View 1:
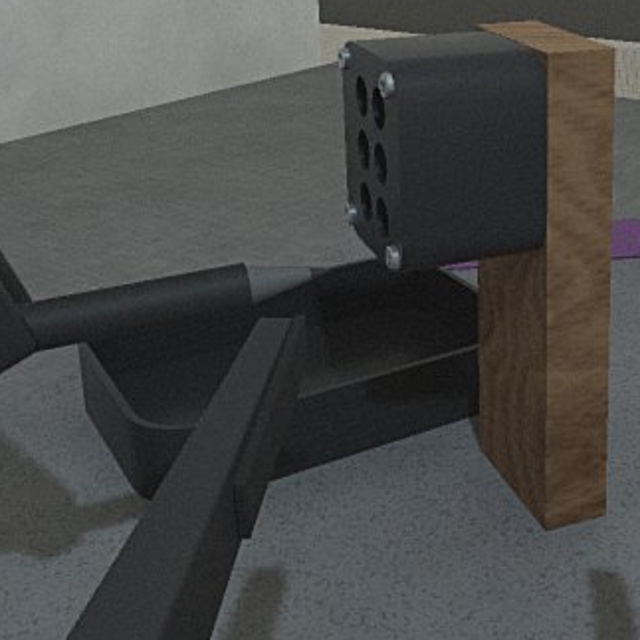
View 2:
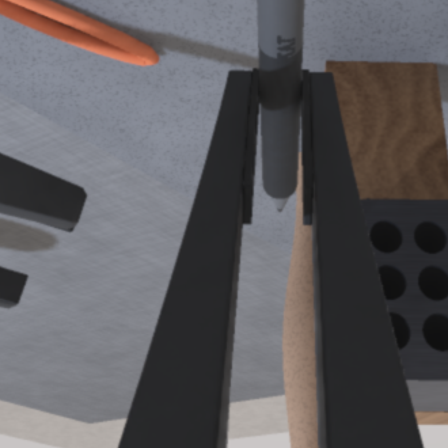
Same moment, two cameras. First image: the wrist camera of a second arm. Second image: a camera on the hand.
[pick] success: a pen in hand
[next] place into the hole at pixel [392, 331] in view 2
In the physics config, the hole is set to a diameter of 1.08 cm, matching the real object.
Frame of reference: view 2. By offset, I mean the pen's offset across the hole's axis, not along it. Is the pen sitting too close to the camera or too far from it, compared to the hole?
Too far
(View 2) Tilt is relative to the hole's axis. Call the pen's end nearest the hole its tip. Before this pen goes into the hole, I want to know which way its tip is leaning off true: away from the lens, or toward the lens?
Toward the lens
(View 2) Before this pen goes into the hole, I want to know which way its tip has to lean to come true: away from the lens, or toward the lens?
Away from the lens
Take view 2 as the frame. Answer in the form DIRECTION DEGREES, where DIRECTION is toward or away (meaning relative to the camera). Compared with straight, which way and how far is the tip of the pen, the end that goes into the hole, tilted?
toward 1.7
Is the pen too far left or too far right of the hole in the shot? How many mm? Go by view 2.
Left, 39.5 mm
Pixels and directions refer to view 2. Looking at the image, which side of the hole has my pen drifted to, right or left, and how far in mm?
Left, 39.5 mm
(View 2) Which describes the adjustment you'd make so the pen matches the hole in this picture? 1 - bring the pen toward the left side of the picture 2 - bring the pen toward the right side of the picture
2
